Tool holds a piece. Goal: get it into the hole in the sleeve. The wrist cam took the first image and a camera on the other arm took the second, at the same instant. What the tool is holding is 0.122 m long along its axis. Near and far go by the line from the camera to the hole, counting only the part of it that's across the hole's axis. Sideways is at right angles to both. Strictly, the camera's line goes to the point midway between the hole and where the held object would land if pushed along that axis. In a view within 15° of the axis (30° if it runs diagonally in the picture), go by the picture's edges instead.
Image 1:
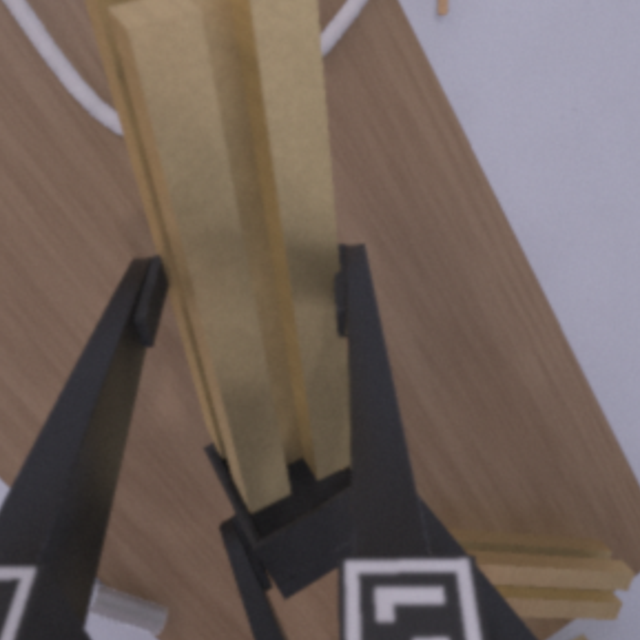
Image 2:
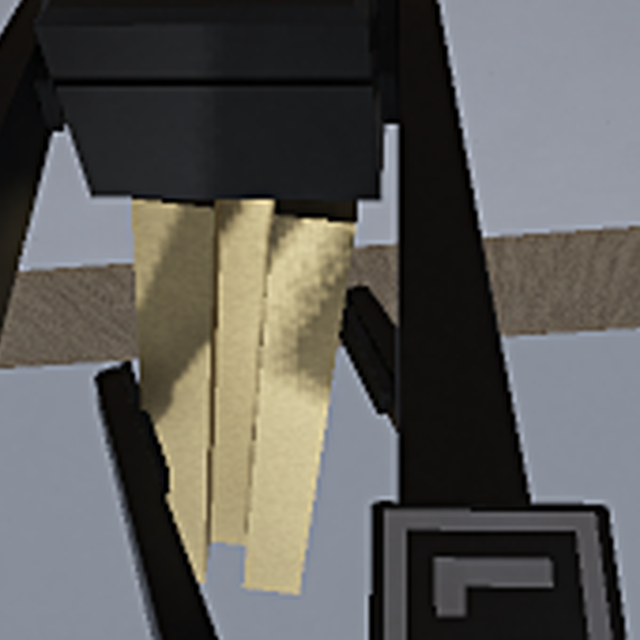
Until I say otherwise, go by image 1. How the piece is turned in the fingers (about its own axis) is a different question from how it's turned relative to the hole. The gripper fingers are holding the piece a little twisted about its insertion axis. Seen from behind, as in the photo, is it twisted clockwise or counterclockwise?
Counterclockwise
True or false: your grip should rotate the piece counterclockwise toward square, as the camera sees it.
False
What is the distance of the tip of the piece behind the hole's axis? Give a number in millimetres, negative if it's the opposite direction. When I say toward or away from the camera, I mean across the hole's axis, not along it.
0.0
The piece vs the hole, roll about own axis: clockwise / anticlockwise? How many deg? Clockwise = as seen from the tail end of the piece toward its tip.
0°
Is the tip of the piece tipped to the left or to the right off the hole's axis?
left
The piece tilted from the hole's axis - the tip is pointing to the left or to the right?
left
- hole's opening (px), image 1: (286,460)
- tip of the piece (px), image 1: (279,445)
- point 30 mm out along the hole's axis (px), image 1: (255,395)
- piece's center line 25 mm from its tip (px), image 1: (267,382)
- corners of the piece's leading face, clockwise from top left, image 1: (207,430), (303,387), (356,461), (250,513)
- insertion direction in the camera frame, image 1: [0.25, 0.70, 0.67]
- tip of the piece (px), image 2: (256,126)
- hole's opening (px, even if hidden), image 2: (251,90)
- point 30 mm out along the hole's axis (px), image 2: (274,223)
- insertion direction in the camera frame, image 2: [-0.09, -0.73, -0.68]
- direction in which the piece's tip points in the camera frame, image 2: [0.06, -0.73, -0.68]
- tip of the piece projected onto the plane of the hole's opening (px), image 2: (250,90)
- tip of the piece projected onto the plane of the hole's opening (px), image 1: (286,460)
